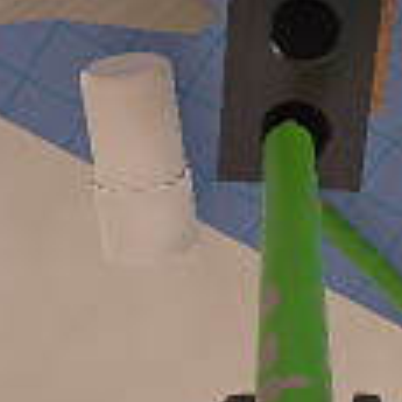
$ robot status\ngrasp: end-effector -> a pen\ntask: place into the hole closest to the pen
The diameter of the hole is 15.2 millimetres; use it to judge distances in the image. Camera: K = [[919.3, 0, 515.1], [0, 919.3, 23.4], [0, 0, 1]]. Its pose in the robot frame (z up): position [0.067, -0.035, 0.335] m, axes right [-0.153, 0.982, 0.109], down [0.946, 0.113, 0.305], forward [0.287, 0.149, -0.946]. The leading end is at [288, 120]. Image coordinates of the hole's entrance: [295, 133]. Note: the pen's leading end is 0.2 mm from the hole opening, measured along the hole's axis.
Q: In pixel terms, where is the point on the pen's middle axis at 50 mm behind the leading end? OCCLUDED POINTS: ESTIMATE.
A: [290, 229]
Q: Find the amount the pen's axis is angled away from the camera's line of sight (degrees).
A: 23°
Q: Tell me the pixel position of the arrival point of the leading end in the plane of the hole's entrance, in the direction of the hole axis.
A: [288, 120]
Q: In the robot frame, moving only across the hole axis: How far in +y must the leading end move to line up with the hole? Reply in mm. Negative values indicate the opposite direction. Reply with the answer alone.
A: 1.7
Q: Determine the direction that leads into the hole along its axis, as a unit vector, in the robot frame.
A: [0.00, 0.00, -1.00]
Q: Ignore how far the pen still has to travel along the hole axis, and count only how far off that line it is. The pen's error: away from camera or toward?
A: Toward the camera.
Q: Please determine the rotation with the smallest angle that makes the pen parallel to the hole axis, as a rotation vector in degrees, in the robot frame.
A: [7, 1, 0]
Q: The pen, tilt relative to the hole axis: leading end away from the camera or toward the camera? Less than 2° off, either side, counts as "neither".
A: away
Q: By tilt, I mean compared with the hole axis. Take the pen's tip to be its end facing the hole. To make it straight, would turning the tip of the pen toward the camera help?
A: Yes
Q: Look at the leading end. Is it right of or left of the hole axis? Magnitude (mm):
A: left, 2.2 mm
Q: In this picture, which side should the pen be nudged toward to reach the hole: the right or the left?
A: It should be nudged toward the right.
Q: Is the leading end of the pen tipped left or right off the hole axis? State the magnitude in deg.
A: left, 7°
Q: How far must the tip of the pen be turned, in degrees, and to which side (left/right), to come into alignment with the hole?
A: 7 degrees, right
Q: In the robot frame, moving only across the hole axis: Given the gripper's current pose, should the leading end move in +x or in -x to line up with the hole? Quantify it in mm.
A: +x, 3.2 mm
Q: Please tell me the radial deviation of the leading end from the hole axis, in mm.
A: 3.6 mm
